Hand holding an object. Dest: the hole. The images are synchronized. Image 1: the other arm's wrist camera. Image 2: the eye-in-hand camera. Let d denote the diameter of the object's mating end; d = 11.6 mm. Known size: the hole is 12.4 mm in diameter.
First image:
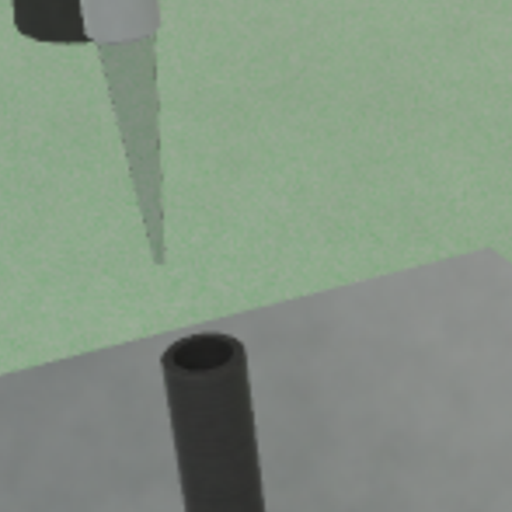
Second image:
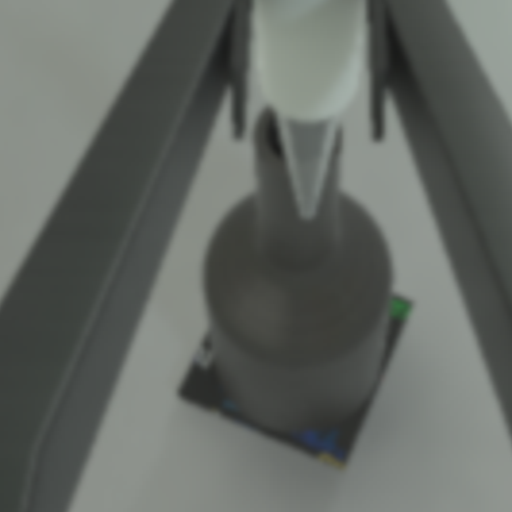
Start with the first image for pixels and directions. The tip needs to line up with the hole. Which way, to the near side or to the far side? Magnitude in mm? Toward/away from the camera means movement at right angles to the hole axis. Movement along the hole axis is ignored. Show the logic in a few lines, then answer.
The first image: tip at (159, 262), hole at (203, 354)
The second image: tip at (307, 212), hole at (297, 133)
Let g be the gap along the axis, d the offset away from the first image's camera, and s the offset to the right in the first image
s ≈ -6.0 mm
In the first image it looks 20.1 mm out along the axis: 0.85 g + 0.52 d + 0.01 s = 20.1
In the second image it looks -13.8 mm out along the axis: 0.43 g - 0.88 d + 0.19 s = -13.8
Solving: g = 11.5 mm, d = 20.0 mm
Answer: near side, 20.0 mm
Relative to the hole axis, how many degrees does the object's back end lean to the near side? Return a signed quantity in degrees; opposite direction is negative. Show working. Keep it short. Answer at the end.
If it were straight, the object would be seen about 62° from end-on
It's seen about 62° from end-on
Its back end leans 62 - 62 = 0°
Answer: 0
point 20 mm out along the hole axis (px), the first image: (190, 267)
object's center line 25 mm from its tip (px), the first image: (142, 152)
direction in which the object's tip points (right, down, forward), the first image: [0.11, 0.83, 0.54]
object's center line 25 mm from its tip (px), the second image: (308, 152)
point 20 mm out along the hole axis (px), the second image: (297, 84)
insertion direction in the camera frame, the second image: [-0.01, 0.58, 0.82]
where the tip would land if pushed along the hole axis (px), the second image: (306, 237)
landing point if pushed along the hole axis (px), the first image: (166, 309)
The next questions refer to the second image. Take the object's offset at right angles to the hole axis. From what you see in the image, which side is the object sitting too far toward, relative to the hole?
The right
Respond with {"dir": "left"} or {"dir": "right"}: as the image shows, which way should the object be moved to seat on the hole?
{"dir": "left"}
